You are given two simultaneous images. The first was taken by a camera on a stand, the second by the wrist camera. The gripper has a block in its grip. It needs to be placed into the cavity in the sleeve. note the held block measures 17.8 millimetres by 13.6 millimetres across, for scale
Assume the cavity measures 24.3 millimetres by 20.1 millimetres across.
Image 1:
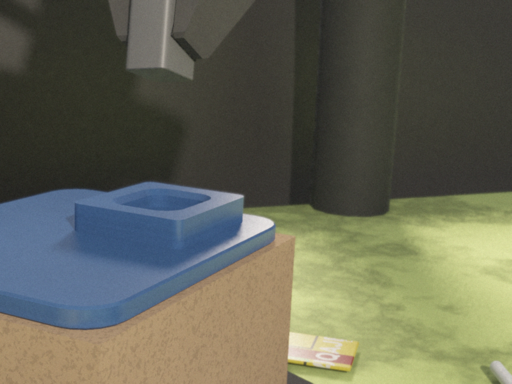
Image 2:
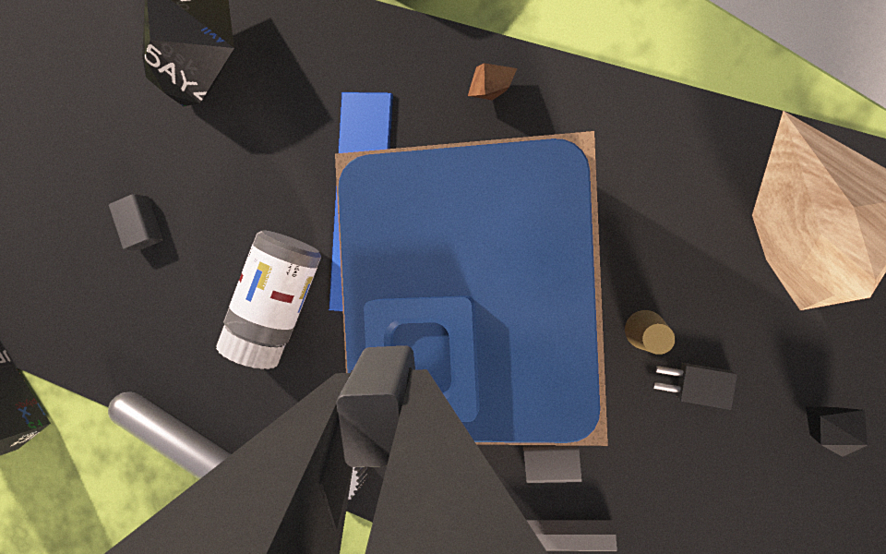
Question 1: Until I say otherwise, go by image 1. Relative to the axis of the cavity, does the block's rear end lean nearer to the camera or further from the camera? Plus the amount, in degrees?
Further, 15 degrees
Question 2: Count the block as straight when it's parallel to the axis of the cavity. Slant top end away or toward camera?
toward
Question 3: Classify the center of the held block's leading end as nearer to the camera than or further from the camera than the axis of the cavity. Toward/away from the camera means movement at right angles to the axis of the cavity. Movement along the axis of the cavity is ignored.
Nearer
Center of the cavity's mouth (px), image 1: [162, 199]
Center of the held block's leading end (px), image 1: [159, 75]
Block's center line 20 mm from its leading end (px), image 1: [164, 7]
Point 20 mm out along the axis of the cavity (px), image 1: [164, 132]
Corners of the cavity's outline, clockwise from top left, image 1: [110, 201], [156, 188], [211, 196], [170, 211]
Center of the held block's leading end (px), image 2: [390, 377]
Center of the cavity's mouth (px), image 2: [419, 360]
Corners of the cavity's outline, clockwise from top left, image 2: [387, 324], [447, 322], [451, 397], [391, 397]
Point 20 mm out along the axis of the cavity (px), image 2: [403, 372]
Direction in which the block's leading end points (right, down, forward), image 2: [0.07, -0.26, 0.96]
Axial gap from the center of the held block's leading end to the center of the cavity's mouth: 36.6 mm
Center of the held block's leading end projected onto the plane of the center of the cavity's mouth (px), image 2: [421, 354]
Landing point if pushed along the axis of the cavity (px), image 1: [156, 199]
